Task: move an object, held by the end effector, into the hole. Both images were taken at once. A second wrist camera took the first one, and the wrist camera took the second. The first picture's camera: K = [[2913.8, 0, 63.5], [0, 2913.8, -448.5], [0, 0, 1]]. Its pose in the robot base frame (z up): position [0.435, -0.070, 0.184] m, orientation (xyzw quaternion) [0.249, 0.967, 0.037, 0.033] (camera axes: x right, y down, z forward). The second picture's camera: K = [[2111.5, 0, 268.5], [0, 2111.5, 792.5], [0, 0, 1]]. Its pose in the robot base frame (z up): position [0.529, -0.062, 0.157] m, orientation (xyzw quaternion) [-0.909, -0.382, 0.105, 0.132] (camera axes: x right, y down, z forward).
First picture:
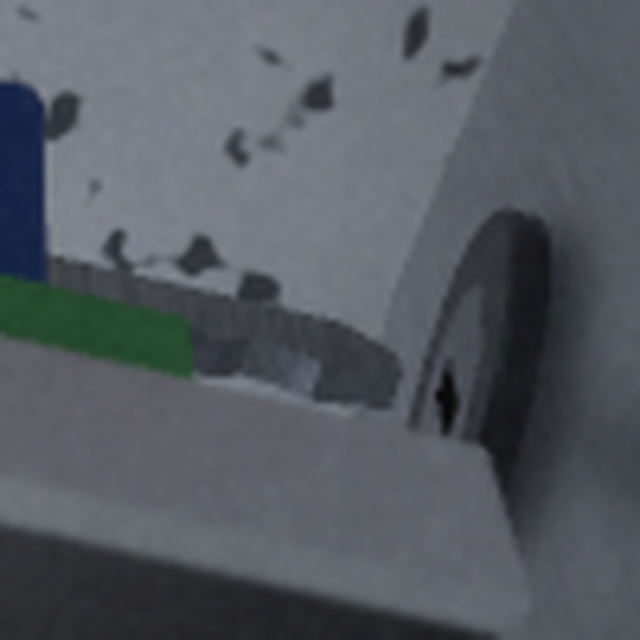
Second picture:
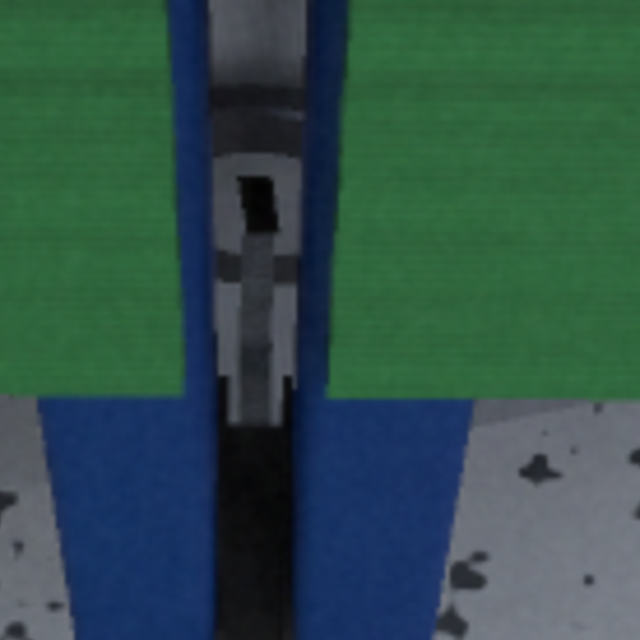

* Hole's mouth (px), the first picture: (448, 400)
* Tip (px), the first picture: (394, 382)
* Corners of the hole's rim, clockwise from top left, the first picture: (449, 354), (461, 404), (446, 447), (435, 395)
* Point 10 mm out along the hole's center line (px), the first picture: (281, 347)
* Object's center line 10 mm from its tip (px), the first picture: (226, 343)
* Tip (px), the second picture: (256, 242)
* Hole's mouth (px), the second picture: (259, 205)
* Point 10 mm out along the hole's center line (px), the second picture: (253, 322)
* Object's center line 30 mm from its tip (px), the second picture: (254, 594)
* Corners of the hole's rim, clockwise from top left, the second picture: (236, 176), (271, 175), (280, 234), (247, 235)
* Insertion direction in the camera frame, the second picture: [0.04, -0.95, 0.32]
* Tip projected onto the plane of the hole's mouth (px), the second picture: (258, 205)
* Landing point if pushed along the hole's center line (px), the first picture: (448, 399)

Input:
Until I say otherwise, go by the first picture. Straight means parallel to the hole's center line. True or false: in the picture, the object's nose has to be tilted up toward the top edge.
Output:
False

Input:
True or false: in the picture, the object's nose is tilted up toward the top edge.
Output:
True

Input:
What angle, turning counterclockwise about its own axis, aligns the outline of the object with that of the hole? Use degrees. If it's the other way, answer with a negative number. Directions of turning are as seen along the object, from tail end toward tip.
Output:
6

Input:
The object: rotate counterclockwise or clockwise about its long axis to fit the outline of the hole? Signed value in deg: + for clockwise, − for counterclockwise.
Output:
-6

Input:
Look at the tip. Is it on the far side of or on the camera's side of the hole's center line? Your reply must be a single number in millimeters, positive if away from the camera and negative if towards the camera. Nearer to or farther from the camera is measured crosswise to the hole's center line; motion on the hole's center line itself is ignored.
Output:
0.0
